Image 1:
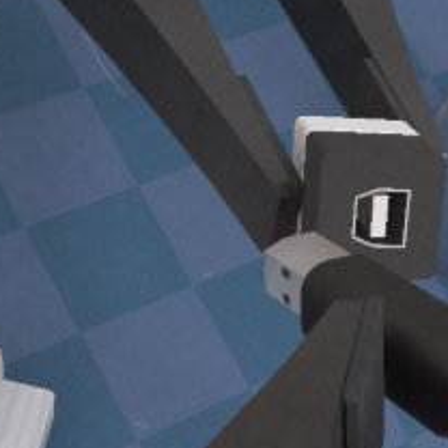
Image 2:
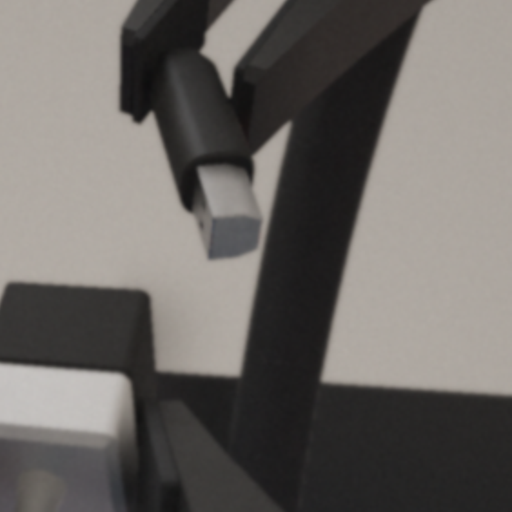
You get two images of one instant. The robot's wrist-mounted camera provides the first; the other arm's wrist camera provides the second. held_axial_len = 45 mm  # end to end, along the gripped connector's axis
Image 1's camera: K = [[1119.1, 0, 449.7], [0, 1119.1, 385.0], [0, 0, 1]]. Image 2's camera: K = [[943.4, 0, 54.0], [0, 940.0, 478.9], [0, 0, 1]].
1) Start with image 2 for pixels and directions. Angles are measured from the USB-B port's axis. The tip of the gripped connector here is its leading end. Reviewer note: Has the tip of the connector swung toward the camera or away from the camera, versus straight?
The tip has swung 5.0° toward the camera.
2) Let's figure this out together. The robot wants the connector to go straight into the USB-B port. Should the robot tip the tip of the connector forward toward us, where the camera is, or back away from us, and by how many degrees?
Back away from us, 5.0 degrees.
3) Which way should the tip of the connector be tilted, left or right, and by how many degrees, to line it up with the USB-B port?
Left, 19.0 degrees
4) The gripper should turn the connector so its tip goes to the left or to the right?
So the tip goes to the left.
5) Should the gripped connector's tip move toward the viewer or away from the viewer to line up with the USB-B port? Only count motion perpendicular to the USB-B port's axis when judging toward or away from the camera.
Away
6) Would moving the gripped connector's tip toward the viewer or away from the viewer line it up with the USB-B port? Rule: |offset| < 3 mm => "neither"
Away
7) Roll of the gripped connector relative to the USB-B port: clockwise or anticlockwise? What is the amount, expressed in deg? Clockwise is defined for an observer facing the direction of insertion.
Anticlockwise, 5.7 deg
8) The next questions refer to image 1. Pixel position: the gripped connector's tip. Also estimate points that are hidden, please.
(289, 265)
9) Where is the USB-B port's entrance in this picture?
(380, 218)
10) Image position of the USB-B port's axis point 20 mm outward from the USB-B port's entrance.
(416, 262)
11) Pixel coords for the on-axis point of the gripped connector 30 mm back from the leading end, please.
(422, 354)
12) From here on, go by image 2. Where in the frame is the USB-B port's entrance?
(84, 339)
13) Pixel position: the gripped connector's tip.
(236, 237)
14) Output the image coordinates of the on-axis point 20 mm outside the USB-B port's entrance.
(112, 239)
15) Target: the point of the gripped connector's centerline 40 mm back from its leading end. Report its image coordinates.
(182, 84)
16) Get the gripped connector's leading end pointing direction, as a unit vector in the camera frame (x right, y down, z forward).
[0.11, 0.80, -0.60]
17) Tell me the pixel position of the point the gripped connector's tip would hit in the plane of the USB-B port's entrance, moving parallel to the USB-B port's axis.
(215, 349)
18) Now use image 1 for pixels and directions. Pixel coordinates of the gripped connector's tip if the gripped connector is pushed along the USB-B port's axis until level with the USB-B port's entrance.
(263, 215)
